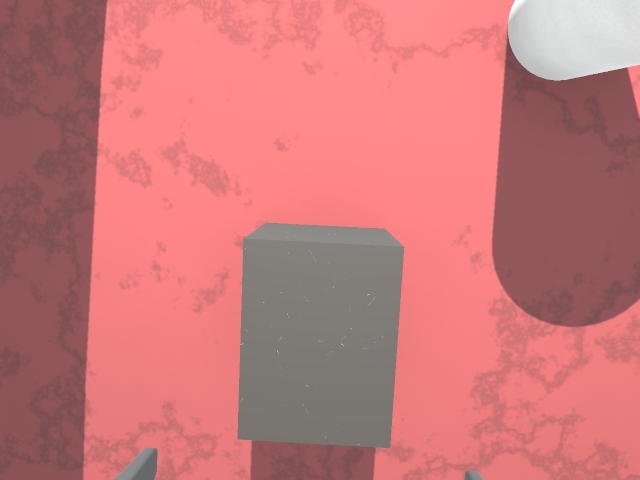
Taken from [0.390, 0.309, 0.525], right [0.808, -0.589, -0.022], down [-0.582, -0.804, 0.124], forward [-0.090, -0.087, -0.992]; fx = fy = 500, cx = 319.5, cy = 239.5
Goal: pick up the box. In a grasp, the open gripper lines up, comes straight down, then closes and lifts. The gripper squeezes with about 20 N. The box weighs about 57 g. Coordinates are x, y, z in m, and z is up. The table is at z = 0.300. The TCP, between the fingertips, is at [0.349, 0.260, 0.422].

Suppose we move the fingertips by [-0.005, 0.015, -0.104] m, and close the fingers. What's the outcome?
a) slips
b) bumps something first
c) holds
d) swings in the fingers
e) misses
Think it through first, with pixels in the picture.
Open fingertips: [211, 303] and [370, 314]
Their height above the table: 0.018 m
Way in: a finger hits the box at [380, 355].
Answer: b

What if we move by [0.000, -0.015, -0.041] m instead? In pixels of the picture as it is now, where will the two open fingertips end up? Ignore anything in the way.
[232, 422] and [456, 438]

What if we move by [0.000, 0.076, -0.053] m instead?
[67, 181] and [282, 195]

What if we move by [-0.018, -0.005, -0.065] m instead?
[190, 395] and [382, 409]

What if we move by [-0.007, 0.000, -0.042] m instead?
[188, 394] and [409, 410]

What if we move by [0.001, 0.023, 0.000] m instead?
[94, 378] and [406, 400]

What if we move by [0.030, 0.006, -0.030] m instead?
[264, 322] and [512, 339]
